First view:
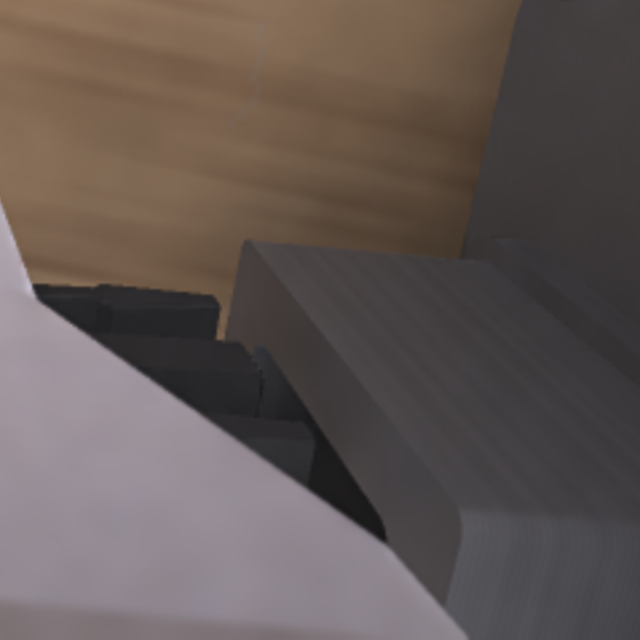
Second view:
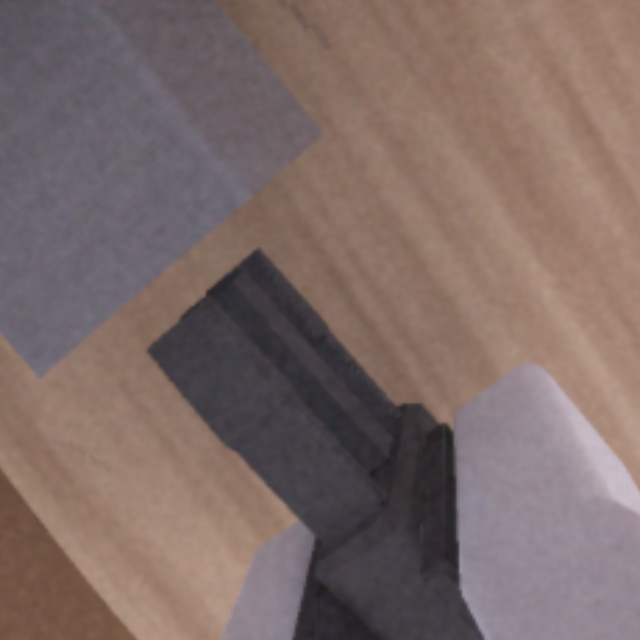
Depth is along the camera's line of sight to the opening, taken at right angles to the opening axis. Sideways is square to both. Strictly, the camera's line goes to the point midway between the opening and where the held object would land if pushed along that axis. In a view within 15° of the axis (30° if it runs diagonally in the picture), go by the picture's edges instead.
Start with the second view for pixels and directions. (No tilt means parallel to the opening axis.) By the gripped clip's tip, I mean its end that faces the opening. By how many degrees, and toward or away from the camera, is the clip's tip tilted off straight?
2 degrees, away from the camera.
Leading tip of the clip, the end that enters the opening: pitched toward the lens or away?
Away
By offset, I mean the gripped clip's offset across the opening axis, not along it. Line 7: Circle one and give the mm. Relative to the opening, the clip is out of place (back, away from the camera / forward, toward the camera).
Back, away from the camera, 3 mm
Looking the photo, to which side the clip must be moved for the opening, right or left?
Right
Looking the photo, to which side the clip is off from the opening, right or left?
Left
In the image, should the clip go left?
No
